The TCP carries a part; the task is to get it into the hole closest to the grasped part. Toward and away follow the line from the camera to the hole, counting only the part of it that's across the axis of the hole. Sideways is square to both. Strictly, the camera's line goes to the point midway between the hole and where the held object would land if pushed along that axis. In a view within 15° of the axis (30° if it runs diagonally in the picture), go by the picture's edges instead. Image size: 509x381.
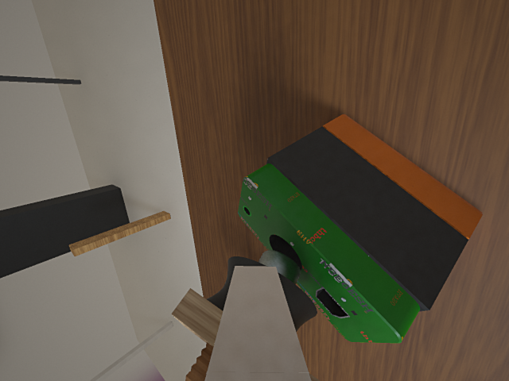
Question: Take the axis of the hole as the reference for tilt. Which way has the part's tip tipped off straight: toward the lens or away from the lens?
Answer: Away from the lens, by 4°.

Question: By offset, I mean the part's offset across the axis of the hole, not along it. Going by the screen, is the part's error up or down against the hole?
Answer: The error is down on the screen.

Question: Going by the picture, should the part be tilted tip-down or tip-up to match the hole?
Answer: tip-down

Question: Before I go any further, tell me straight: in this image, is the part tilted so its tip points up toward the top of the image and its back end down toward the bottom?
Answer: Yes
